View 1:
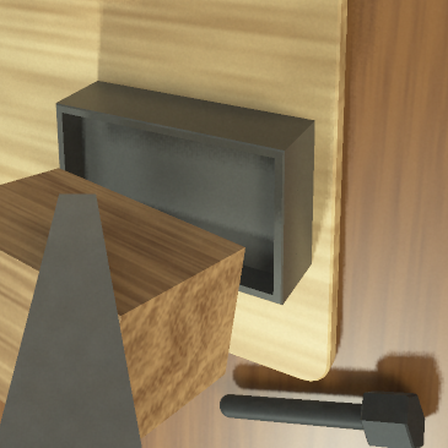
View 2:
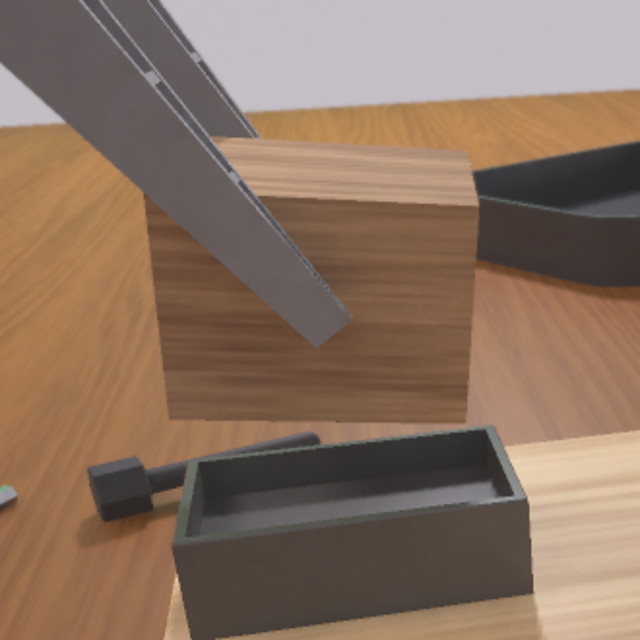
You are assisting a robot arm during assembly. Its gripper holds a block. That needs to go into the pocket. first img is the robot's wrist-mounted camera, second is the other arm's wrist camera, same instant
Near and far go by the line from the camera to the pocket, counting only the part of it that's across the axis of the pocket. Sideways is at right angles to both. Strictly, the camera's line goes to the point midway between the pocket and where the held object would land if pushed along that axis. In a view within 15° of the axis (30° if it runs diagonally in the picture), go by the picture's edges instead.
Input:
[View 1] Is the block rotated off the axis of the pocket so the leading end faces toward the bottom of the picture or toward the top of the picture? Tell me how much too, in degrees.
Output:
11 deg down
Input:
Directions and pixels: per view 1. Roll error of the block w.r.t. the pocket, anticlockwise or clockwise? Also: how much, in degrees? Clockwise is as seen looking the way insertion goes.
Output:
4 deg clockwise
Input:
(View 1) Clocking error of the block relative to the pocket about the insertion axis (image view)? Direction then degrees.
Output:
CW 4 deg
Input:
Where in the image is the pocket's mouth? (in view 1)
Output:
(161, 198)
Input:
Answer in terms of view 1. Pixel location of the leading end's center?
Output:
(135, 263)
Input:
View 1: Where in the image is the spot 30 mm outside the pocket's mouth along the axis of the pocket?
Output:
(96, 253)
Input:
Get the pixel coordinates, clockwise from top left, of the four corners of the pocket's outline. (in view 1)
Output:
(61, 112), (274, 158), (273, 295), (68, 231)
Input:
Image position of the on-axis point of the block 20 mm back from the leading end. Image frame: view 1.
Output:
(81, 288)
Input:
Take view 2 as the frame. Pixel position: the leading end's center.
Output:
(323, 383)
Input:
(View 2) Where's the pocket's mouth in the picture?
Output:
(349, 478)
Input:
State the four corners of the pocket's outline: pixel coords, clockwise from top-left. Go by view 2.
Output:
(198, 462), (485, 428), (515, 495), (184, 537)
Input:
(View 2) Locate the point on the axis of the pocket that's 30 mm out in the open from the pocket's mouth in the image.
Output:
(330, 336)
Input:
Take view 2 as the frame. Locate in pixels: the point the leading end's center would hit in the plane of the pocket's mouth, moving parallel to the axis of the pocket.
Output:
(334, 464)
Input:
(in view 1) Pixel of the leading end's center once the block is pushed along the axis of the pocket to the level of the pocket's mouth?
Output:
(171, 229)
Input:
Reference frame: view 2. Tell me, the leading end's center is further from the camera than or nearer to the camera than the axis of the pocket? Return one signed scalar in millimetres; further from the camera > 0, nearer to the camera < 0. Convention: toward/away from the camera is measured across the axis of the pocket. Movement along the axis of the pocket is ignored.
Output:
8.4
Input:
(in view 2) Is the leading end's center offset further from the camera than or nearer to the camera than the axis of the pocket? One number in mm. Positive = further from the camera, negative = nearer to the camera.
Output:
8.4
